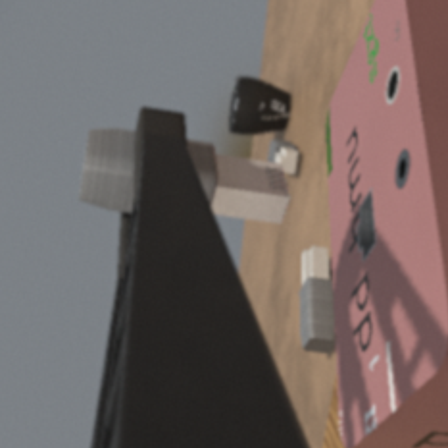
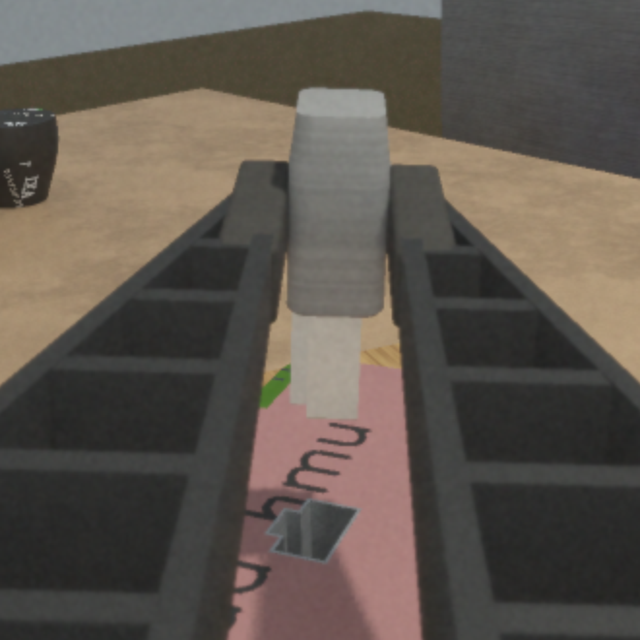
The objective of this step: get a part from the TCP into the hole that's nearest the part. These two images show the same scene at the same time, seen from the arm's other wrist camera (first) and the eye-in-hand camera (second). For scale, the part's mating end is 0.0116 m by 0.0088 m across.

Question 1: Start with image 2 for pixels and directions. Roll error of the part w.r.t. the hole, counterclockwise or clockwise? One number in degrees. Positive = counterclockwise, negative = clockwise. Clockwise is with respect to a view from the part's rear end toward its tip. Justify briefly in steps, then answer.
Across its tip, its midline runs from [299, 395] to [365, 397]
Matched to the hole, that would run from [302, 389] to [363, 403]
So it's rolled about 21° counterclockwise
=> 21
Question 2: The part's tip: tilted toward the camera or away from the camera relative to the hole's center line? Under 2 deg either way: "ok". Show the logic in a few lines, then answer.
If it were straight, the part would be seen about 63° from end-on
It's seen about 59° from end-on
Its rear end leans 63 - 59 = 4° toward the camera, so its tip points away from the camera
=> Away
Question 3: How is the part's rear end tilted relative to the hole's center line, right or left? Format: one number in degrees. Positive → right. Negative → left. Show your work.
Tip at [332, 396]
30 mm back along its center line: [339, 183]
If it were straight, that would be at [326, 179]
The difference has a component of 12.3 px right
At about 7.96 px/mm, that's 12.3 / 7.96 = 1.5 mm
Its rear end leans asin(1.5 / 30) = 3° that way, so its tip points left
=> 3
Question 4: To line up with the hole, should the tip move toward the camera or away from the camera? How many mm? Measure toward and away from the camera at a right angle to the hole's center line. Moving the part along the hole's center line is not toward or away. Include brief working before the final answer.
Image 2: tip at [332, 396], hole at [316, 529]
Image 1: tip at [282, 193], hole at [367, 224]
Let g be the gap along the axis, d the offset away from image 2's camera, and s the offset to the right in image 2
s ≈ 2.6 mm
In image 2 it looks 16.5 mm out along the axis: 0.84 g + 0.55 d - 0.01 s = 16.5
In image 1 it looks -4.0 mm across the axis (down is positive): -0.55 d - 0.83 s = -4.0
Solving: g = 17.5 mm, d = 3.3 mm
=> 3.3 mm toward
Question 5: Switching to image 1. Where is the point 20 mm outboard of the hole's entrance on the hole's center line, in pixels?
[269, 211]
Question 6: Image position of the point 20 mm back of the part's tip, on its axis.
[185, 179]
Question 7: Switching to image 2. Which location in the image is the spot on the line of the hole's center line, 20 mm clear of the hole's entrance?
[312, 392]
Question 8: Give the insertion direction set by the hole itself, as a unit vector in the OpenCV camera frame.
[0.02, 0.97, 0.23]
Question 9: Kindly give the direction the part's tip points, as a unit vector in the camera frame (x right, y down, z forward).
[-0.03, 0.96, 0.29]
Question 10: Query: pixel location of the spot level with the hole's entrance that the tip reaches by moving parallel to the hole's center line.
[335, 514]
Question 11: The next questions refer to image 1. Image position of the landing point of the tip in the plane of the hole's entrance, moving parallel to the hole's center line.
[368, 205]
